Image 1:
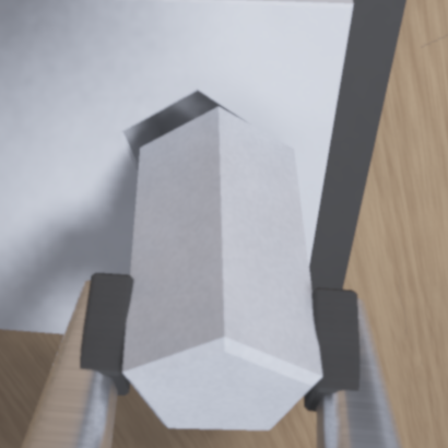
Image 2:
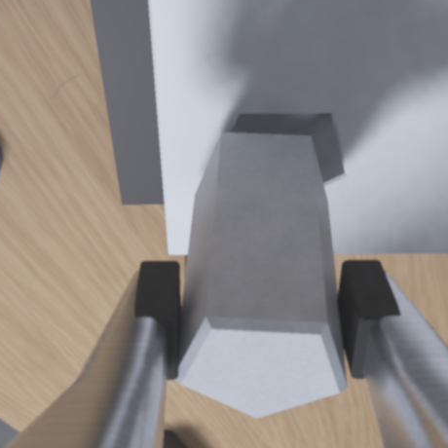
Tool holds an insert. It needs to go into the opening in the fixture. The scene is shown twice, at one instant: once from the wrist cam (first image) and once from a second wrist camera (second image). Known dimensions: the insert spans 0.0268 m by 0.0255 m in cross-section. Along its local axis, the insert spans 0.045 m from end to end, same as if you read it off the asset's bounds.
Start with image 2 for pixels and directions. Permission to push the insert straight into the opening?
No. Tilt the insert's tail end 3 deg to the right and 7 deg away from the viewer, pivoting on its tip. Move the insert 4.0 mm to the right and 1.2 mm toward the viewer. Then guide it straight in.
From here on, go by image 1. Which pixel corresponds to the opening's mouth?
(196, 156)
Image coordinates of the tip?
(216, 160)
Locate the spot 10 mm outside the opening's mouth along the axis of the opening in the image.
(192, 192)
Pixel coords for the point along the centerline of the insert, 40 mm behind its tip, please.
(220, 362)
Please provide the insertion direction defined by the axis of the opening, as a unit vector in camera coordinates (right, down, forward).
[0.10, -0.65, 0.75]
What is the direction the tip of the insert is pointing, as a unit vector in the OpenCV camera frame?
[0.03, -0.73, 0.68]
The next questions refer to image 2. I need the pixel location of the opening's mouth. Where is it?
(281, 159)
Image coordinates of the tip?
(262, 177)
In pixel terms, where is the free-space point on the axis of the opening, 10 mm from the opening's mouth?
(285, 197)
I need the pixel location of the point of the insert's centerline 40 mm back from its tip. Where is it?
(261, 344)
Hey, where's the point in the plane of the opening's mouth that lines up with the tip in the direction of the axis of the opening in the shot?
(261, 166)
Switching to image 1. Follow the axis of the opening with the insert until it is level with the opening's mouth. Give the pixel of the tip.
(216, 149)
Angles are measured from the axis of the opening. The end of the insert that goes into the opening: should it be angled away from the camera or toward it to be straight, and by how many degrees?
Away from the camera, 6°
